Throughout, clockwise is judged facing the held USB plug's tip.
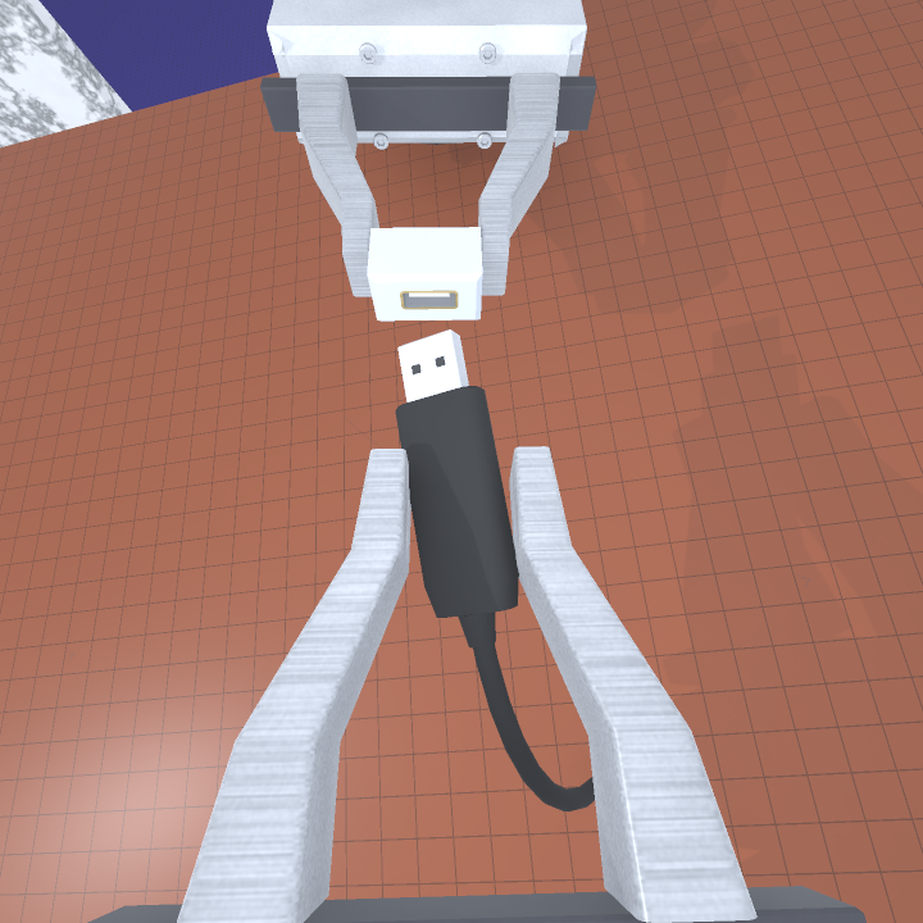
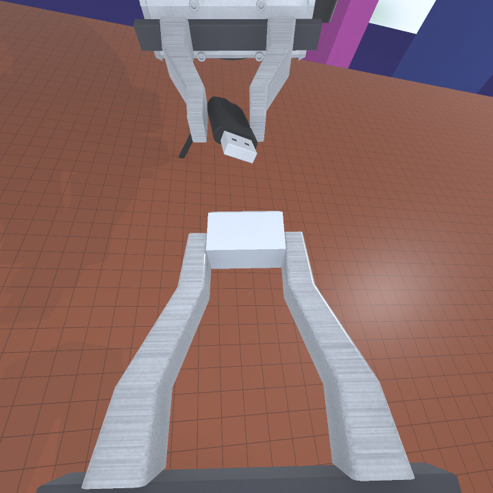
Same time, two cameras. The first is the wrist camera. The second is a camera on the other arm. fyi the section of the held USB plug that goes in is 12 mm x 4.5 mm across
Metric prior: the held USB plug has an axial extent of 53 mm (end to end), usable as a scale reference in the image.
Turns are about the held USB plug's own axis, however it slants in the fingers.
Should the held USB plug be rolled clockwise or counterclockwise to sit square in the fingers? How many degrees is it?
counterclockwise, 24°
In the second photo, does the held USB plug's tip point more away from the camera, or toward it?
toward
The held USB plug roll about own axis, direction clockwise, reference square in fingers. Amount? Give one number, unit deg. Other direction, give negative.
24
